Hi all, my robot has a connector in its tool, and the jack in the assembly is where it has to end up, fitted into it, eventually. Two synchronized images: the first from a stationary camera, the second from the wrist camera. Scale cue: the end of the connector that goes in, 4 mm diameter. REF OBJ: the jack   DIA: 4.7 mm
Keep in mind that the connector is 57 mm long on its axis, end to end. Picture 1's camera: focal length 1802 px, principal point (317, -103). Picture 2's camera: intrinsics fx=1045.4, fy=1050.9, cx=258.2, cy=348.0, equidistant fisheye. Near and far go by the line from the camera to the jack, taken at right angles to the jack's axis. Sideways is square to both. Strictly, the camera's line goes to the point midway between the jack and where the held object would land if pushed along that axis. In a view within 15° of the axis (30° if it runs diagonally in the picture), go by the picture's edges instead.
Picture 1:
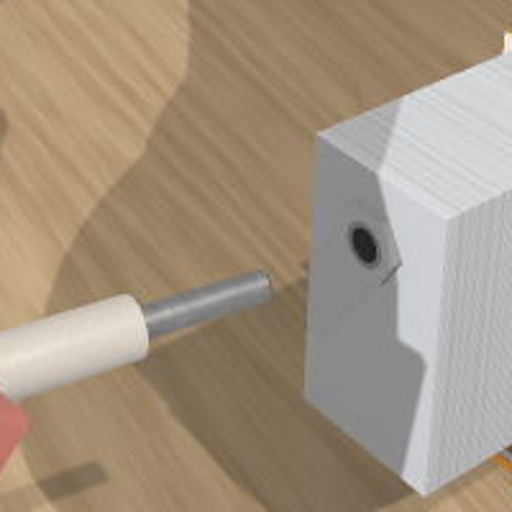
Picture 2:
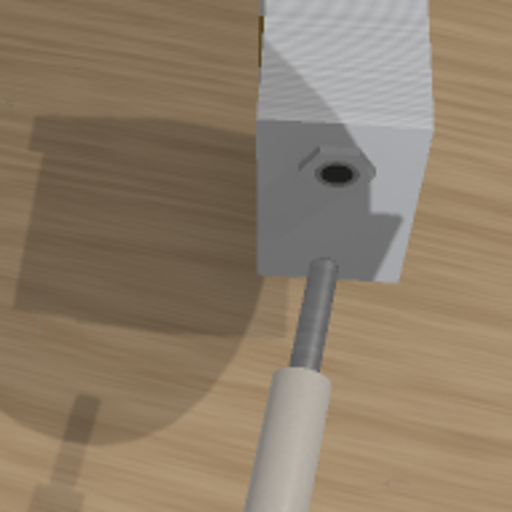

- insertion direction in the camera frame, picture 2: [0.06, -0.90, 0.43]
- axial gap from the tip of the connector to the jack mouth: 14.7 mm
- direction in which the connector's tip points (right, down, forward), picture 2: [0.19, -0.87, 0.46]
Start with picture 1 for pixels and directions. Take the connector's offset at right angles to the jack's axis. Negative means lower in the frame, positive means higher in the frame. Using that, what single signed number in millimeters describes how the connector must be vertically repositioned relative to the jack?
-0.9 mm
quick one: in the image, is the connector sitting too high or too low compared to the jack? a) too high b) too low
a
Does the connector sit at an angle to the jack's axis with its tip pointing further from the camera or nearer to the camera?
nearer
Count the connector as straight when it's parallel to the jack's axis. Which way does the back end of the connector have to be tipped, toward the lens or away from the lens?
Toward the lens
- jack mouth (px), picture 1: (364, 245)
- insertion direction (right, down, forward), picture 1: [0.76, -0.24, 0.60]
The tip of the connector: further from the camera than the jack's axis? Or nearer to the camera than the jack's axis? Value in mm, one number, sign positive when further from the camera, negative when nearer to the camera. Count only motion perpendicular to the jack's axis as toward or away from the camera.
1.0
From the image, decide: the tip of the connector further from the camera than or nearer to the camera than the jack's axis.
further
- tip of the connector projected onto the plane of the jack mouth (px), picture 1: (357, 240)
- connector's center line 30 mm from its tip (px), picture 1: (36, 356)
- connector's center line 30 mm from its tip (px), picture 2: (284, 468)
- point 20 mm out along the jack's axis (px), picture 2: (333, 298)
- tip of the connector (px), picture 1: (266, 284)
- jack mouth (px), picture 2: (337, 174)
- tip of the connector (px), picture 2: (325, 263)
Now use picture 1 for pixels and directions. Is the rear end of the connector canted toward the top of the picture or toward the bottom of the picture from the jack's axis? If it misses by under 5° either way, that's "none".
up
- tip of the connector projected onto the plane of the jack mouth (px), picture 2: (327, 174)
